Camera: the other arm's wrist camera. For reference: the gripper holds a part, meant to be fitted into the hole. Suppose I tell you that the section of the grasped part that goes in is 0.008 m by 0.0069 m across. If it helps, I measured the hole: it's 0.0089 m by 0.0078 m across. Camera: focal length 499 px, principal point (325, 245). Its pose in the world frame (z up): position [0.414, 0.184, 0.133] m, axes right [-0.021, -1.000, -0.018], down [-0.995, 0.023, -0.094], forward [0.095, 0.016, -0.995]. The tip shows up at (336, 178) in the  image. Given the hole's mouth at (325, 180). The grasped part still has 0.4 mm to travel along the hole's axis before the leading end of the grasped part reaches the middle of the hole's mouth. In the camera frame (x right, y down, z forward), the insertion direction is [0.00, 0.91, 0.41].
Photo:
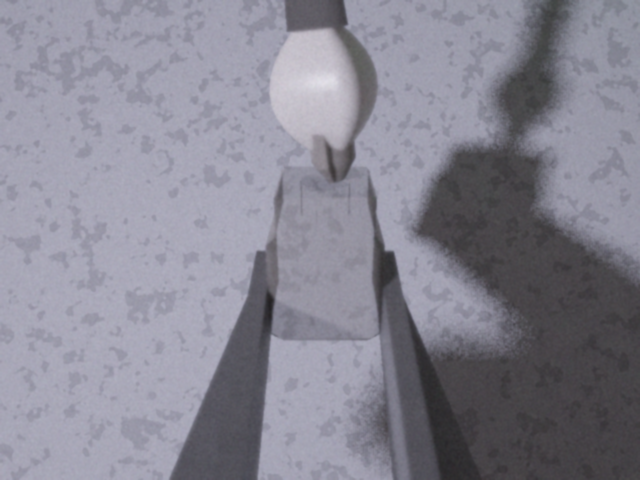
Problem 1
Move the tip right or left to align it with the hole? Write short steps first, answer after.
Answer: Tip at (336, 178), hole at (325, 180)
Gap along the axis ≈ 0.4 mm
Pushed straight in, it lands at (336, 181)
Its miss has a component of 10.8 px right
Scale that way ≈ 6.41 px/mm
Offset = 10.8 / 6.41 = 1.7 mm
Answer: left

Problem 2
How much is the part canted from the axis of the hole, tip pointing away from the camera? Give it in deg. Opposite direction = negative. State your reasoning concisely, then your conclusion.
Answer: If it were straight, the part would be seen about 73° from end-on
It's seen about 69° from end-on
Its back end leans 73 - 69 = 4° towards the camera, so its tip points away from the camera
Answer: 4

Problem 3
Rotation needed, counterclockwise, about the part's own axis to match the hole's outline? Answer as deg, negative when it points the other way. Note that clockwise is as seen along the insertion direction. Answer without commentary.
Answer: 22

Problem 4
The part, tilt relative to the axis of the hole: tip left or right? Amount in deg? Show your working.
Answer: Tip at (336, 178)
20 mm back along its center line: (318, 41)
If it were straight, that would be at (337, 39)
The difference has a component of 18.7 px left
At about 7.27 px/mm, that's 18.7 / 7.27 = 2.6 mm
Its back end leans asin(2.6 / 20) = 7° that way, so its tip points right
Answer: right, 7°

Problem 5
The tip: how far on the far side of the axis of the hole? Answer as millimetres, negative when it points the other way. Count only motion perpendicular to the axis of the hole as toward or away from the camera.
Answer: -0.4

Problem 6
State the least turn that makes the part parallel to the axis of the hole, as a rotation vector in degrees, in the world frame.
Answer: [4, 4, -6]

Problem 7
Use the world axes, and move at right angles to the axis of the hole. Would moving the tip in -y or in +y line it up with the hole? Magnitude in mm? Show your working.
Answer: Move right ≈ -1.7 mm, along [-0.03, -1.00, -0.01]
Move away from the camera ≈ 0.4 mm, along [0.50, -0.01, -0.87]
y: -1.7 × -1.0 + 0.4 × -0.01 = 1.7 mm
Answer: +y, 1.7 mm

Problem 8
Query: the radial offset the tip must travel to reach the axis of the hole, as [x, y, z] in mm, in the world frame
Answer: [0.2, 1.7, -0.3]
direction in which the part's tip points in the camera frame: [0.13, 0.87, 0.47]
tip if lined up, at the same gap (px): (325, 177)
